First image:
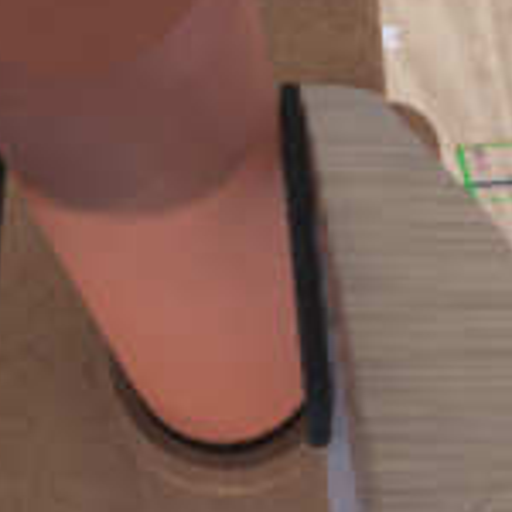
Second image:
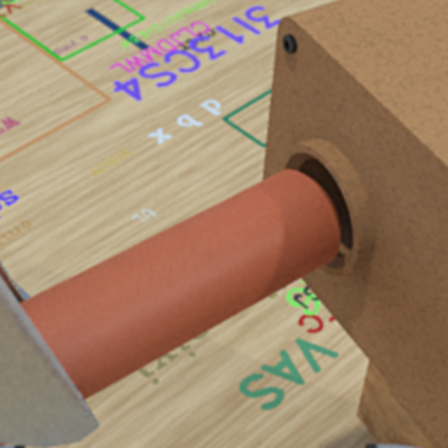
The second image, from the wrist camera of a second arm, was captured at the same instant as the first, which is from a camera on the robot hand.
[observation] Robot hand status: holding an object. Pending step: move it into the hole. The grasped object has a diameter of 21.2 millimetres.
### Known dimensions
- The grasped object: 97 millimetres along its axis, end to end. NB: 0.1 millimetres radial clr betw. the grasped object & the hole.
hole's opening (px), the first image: (224, 347)
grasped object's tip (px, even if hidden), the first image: (224, 344)
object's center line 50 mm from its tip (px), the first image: (167, 192)
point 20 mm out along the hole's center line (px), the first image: (231, 294)
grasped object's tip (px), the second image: (312, 213)
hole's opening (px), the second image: (317, 210)
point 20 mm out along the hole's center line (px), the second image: (234, 243)
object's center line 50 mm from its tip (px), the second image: (110, 320)
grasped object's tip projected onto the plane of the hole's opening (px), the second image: (317, 211)
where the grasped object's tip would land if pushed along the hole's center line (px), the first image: (224, 347)
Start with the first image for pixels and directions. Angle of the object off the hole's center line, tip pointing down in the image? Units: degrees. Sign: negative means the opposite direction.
0
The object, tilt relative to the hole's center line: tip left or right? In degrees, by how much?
right, 8°
